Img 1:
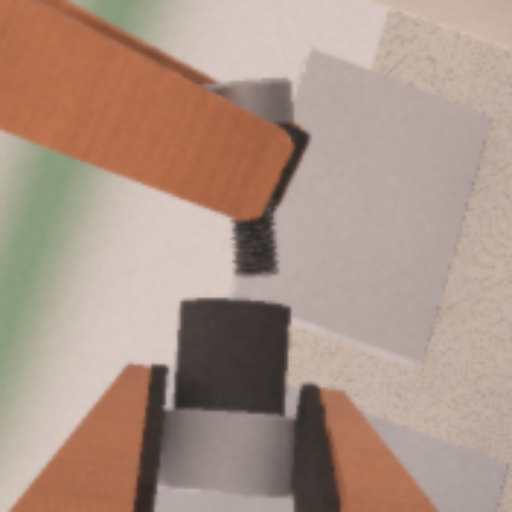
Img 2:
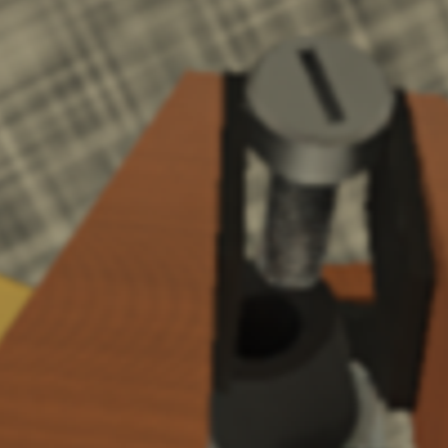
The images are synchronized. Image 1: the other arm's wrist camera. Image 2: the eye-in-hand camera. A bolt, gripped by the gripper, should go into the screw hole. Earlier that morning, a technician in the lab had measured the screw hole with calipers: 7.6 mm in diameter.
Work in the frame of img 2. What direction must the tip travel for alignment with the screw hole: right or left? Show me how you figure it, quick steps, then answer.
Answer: Tip at (289, 261), screw hole at (257, 317)
Gap along the axis ≈ 3.6 mm
Pushed straight in, it lands at (296, 289)
Its miss has a component of 45.0 px right
Scale that way ≈ 11.45 px/mm
Offset = 45.0 / 11.45 = 3.9 mm
So: left
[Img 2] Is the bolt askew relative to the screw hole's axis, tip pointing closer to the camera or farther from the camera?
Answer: farther
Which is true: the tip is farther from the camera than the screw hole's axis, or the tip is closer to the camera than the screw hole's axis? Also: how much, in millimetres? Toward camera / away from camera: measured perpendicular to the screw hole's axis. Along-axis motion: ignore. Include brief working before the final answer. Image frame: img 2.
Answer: Img 2: tip at (289, 261), screw hole at (257, 317)
Img 1: tip at (256, 274), screw hole at (235, 305)
Let g be the gap along the axis, d the offset away from img 2's camera, and s the offset to the right in img 2
s ≈ 3.9 mm
In img 2 it looks 3.9 mm out along the axis: 0.65 g + 0.76 d - 0.01 s = 3.9
In img 1 it looks 4.0 mm out along the axis: 0.99 g - 0.01 d + 0.11 s = 4.0
Solving: g = 3.6 mm, d = 2.1 mm
So: farther, 2.1 mm
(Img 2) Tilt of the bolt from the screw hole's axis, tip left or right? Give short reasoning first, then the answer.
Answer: Tip at (289, 261)
20 mm back along its center line: (315, 116)
If it were straight, that would be at (249, 99)
The difference has a component of 59.1 px right
At about 12.56 px/mm, that's 59.1 / 12.56 = 4.7 mm
Its rear end leans asin(4.7 / 20) = 14° that way, so its tip points left
So: left
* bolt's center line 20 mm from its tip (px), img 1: (246, 113)
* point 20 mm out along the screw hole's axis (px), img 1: (245, 151)
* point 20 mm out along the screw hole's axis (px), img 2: (215, 160)
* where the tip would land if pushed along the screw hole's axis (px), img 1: (254, 303)
